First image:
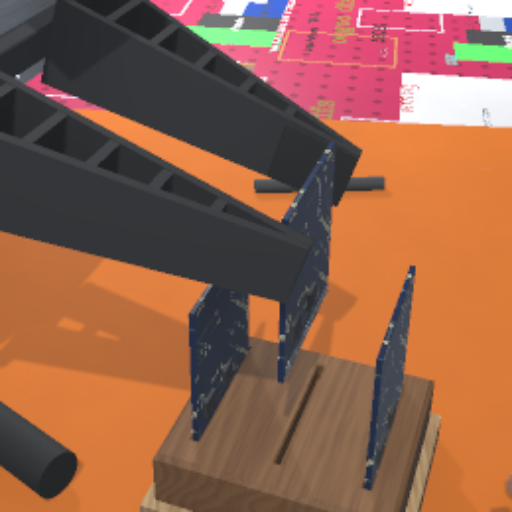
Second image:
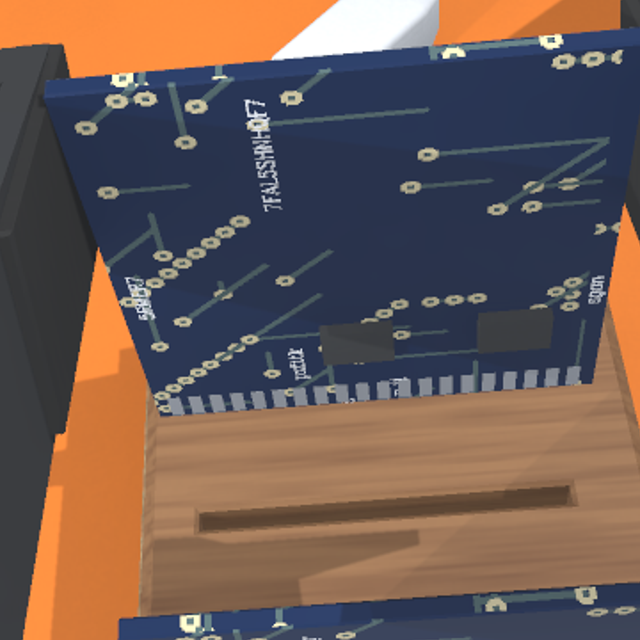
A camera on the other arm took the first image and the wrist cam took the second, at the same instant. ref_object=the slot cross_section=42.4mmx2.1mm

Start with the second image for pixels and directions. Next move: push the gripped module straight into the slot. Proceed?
Yes. It's lined up and straight, so guide it straight in.
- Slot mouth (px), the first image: (301,410)
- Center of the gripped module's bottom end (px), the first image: (304,334)
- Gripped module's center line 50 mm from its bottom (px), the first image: (310,179)
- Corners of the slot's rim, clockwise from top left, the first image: (318,364), (324,365), (282,464), (274,462)
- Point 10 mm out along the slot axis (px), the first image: (302,385)
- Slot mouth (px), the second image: (384,506)
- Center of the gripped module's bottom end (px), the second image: (374,393)
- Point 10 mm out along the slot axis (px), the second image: (380,470)
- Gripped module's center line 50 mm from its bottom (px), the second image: (343,64)
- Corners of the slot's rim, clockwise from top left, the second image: (198,510), (569,483), (573,502), (198,529)
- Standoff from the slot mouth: 29 mm
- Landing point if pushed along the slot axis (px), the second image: (384,508)
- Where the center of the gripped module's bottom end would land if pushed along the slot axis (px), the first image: (300,410)
